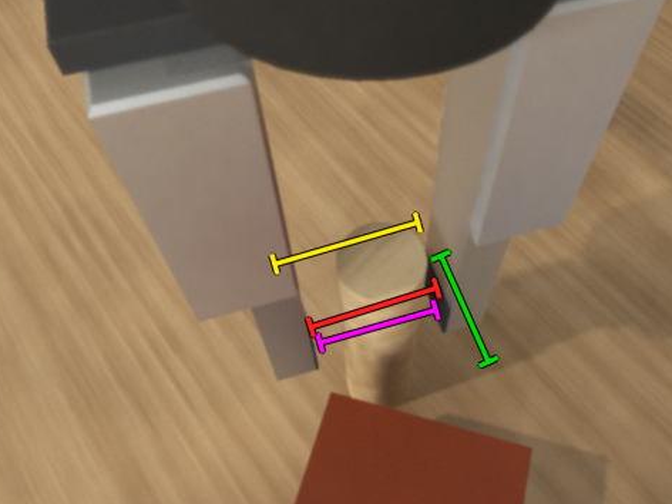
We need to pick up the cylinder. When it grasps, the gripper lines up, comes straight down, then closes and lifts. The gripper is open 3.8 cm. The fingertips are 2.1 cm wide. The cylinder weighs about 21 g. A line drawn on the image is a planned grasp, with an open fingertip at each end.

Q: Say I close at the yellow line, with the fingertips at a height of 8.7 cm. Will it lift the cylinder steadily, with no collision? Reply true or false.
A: false
